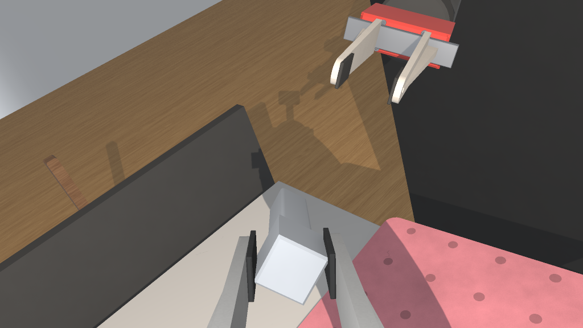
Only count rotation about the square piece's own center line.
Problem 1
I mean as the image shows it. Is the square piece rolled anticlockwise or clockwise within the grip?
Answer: clockwise
